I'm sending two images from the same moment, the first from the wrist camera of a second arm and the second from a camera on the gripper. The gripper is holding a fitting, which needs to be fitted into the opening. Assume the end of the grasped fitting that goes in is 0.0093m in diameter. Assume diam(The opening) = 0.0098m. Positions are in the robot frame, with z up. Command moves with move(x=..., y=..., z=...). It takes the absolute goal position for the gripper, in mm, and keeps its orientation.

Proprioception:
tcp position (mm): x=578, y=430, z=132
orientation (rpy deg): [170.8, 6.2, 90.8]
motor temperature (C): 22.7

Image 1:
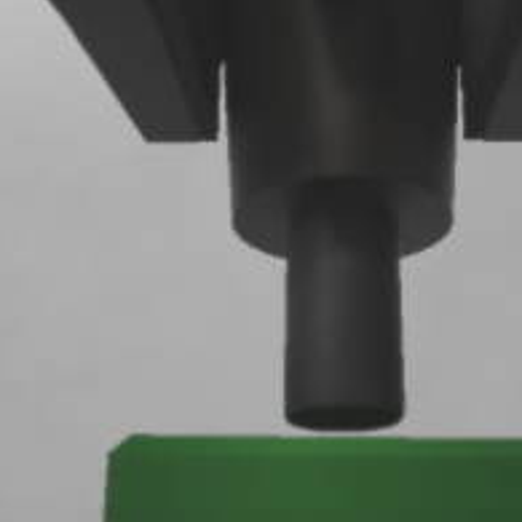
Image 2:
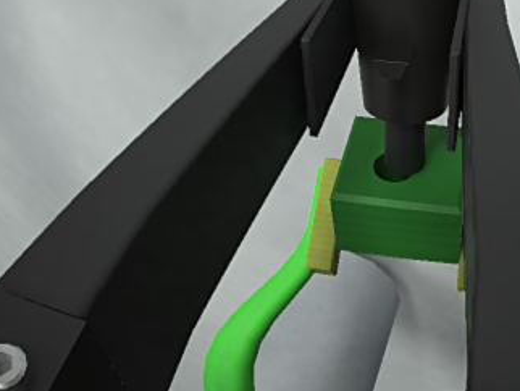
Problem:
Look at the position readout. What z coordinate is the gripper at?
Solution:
132 mm
